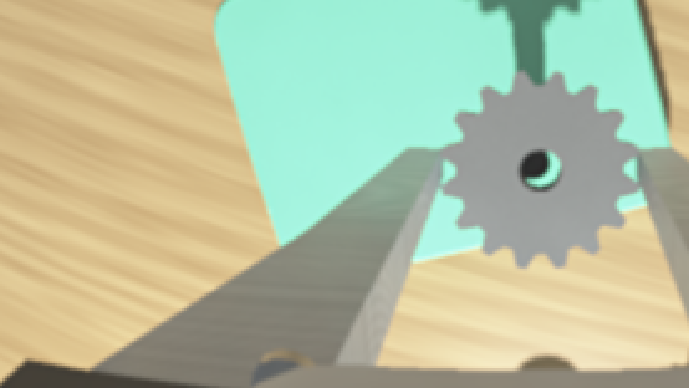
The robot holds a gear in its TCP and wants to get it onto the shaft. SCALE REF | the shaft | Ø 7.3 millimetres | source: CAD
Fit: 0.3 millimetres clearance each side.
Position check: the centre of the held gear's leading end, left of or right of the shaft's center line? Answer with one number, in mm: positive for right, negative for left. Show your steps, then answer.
Leading end at (539, 165), shaft at (533, 163)
Gap along the axis ≈ 3.5 mm
Pushed straight on, it lands at (539, 161)
Its miss has a component of 6.5 px right
Scale that way ≈ 4.82 px/mm
Offset = 6.5 / 4.82 = 1.3 mm
=> 1.3
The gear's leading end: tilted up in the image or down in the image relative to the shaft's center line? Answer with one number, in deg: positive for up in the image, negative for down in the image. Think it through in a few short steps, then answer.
Leading end at (539, 165)
10 mm back along its center line: (539, 169)
If it were straight, that would be at (539, 178)
The difference has a component of 8.9 px up in the image
At about 5.04 px/mm, that's 8.9 / 5.04 = 1.8 mm
Its back end leans asin(1.8 / 10) = 10° that way, so its leading end points down in the image
=> -10
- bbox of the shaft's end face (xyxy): [516, 146, 550, 179]
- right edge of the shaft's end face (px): (550, 163)
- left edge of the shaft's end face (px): (515, 163)
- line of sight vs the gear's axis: 4°
